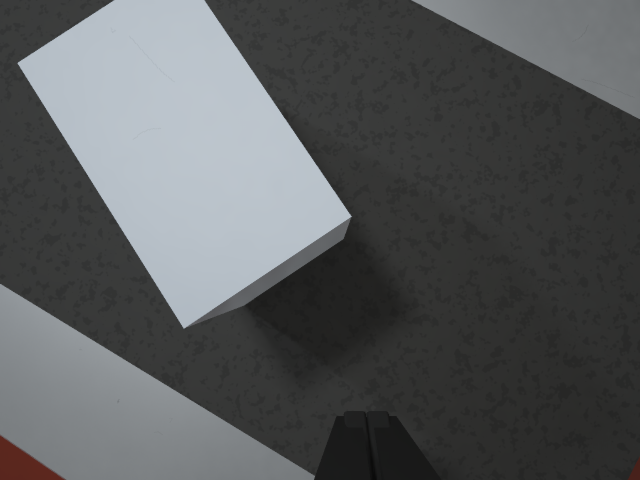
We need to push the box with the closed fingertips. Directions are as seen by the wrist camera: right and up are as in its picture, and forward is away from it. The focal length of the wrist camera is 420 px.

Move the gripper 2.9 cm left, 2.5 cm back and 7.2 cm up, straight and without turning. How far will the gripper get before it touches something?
All the way

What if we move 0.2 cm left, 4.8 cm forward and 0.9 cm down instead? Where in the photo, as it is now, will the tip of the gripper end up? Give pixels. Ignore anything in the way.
(348, 395)

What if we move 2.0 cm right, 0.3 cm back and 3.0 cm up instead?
(433, 327)

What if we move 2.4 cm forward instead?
(358, 395)

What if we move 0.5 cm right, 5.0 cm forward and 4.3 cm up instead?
(364, 272)

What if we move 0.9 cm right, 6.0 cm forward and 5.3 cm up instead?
(370, 248)

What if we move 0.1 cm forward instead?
(365, 421)

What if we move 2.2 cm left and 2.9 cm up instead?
(294, 330)
